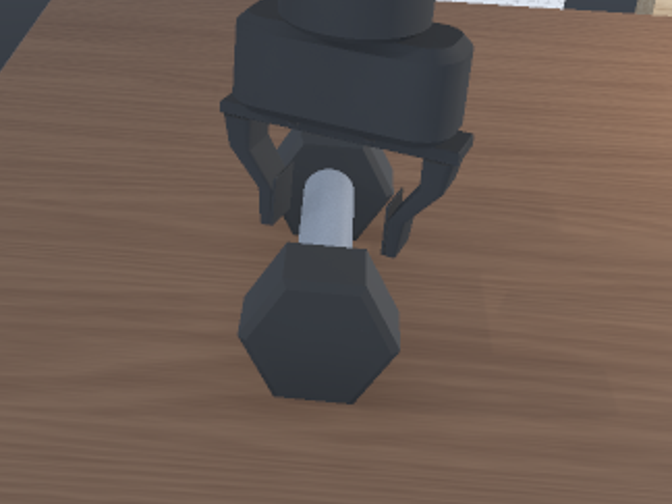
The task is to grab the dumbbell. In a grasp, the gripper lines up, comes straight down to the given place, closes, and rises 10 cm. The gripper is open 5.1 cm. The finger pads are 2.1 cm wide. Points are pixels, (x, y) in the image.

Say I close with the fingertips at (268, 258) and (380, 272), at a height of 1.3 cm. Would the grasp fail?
No
